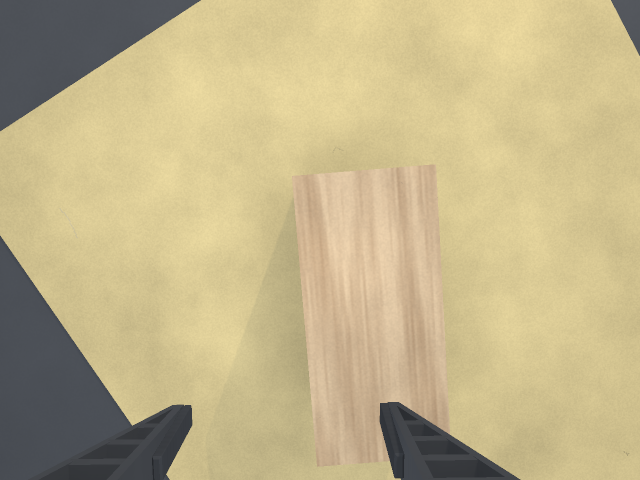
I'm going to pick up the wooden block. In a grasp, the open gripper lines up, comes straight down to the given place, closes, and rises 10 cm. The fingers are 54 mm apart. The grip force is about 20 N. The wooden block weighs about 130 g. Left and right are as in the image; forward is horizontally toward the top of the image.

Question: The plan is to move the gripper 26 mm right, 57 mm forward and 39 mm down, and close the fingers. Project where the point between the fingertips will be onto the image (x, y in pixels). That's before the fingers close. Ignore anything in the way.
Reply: (363, 209)

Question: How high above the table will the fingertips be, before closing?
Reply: 27 mm

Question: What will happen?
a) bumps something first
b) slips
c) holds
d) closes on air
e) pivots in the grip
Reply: c

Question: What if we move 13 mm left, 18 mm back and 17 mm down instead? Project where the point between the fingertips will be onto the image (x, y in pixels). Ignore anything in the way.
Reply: (249, 441)

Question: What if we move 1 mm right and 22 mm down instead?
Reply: (294, 381)

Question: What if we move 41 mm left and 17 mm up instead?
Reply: (117, 446)
